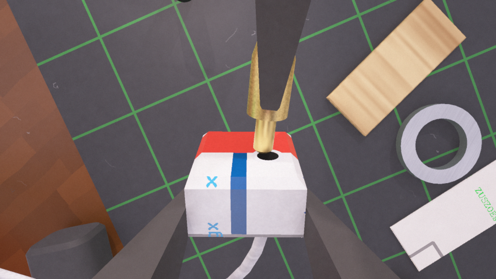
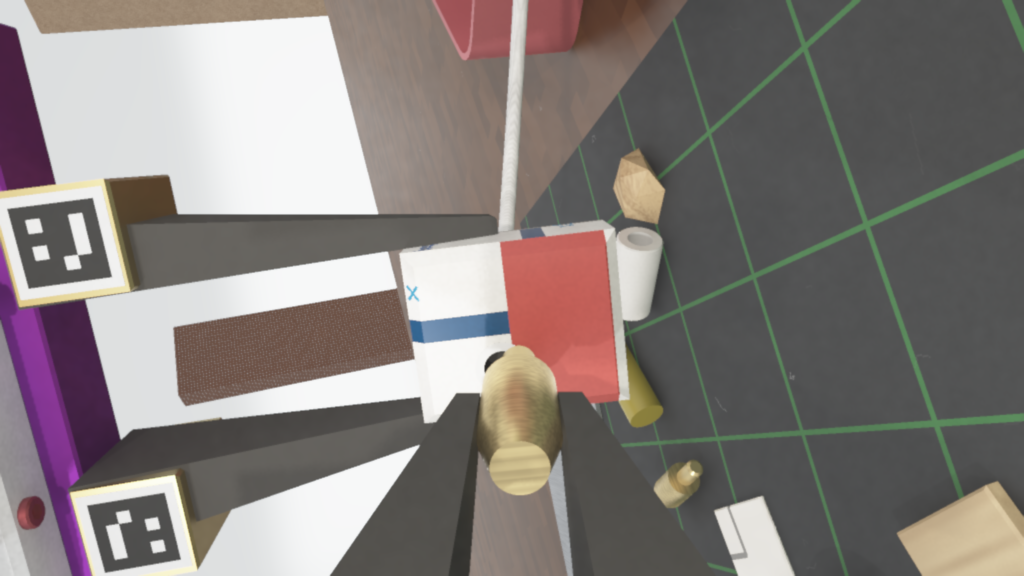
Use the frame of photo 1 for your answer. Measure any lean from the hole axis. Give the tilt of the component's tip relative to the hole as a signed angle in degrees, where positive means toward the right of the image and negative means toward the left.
-5°
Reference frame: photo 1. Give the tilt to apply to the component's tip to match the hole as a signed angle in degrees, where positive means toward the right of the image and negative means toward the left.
+5°
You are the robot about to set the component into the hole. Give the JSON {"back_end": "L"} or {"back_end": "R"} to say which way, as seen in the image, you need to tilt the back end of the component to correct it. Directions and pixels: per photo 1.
{"back_end": "L"}
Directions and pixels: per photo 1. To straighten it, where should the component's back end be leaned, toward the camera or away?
It should be leaned away from the camera.
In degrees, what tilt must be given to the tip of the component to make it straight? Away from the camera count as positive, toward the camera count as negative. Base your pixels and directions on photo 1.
-2°
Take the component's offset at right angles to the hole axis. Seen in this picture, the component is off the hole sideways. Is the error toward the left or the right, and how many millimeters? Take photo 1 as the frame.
Toward the left, 1.4 mm
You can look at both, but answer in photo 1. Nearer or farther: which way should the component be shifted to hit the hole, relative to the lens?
Nearer
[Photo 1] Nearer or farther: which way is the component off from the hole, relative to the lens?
Farther
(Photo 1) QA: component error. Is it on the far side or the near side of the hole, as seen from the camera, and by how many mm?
Far side, 2.8 mm
